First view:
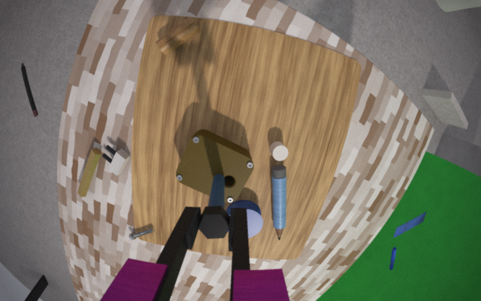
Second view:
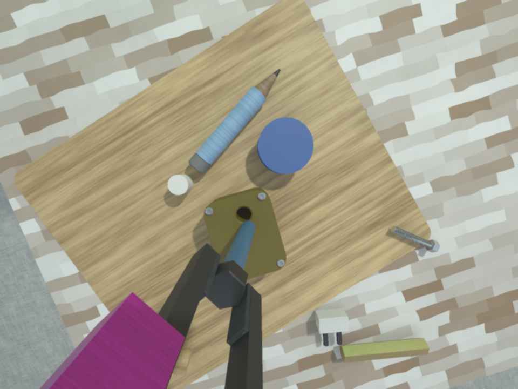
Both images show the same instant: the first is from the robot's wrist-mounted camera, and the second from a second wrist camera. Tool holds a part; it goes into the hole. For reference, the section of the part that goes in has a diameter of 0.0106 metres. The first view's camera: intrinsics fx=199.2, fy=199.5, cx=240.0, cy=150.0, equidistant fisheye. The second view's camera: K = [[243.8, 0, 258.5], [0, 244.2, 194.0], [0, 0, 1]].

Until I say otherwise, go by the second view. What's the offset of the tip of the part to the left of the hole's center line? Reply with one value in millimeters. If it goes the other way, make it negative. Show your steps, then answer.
Tip at (248, 227), hole at (243, 214)
Gap along the axis ≈ 2.7 mm
Pushed straight in, it lands at (248, 226)
Its miss has a component of 4.6 px to the right
Scale that way ≈ 1.35 px/mm
Offset = 4.6 / 1.35 = 3.4 mm
Answer: -3.4
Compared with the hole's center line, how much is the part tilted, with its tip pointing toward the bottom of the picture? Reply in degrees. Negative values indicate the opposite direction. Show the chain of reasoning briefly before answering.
Tip at (248, 227)
50 mm back along its center line: (237, 256)
If it were straight, that would be at (246, 250)
The difference has a component of 6.9 px toward the bottom of the picture
At about 1.84 px/mm, that's 6.9 / 1.84 = 3.8 mm
Its rear end leans asin(3.8 / 50) = 4° that way, so its tip points toward the top of the picture
Answer: -4
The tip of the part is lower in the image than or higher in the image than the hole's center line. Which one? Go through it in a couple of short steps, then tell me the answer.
Tip at (248, 227), hole at (243, 214)
Gap along the axis ≈ 2.7 mm
Pushed straight in, it lands at (248, 226)
Its miss has a component of 11.9 px toward the bottom of the picture
Scale that way ≈ 1.33 px/mm
Offset = 11.9 / 1.33 = 8.9 mm
Answer: lower
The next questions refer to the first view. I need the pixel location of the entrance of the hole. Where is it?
(228, 181)
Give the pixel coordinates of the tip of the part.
(218, 179)
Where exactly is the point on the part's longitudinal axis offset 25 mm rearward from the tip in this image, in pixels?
(217, 189)
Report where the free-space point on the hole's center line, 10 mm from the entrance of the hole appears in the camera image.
(228, 186)
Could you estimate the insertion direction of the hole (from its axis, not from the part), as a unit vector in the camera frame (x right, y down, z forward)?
[-0.06, -0.29, 0.96]
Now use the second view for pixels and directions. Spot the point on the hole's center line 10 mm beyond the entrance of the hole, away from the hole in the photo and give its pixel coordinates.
(243, 217)
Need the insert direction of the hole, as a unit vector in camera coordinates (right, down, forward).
[-0.03, -0.10, 0.99]
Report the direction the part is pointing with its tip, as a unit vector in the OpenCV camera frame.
[0.08, -0.18, 0.98]
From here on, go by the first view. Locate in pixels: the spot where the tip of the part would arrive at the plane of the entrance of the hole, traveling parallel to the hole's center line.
(219, 178)
